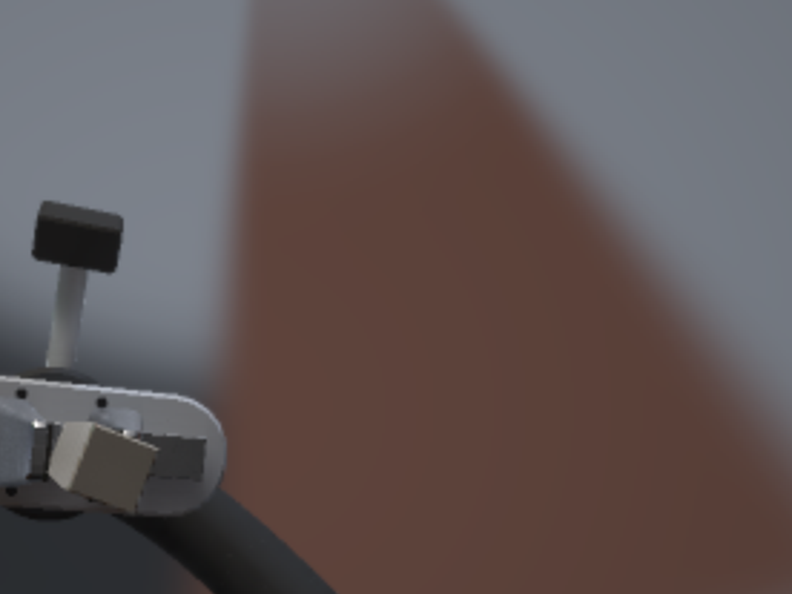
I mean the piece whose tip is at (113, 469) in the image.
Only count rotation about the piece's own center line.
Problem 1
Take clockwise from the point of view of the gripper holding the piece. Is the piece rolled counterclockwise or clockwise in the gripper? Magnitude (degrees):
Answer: 16° counterclockwise

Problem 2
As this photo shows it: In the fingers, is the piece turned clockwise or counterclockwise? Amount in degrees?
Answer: 16° clockwise
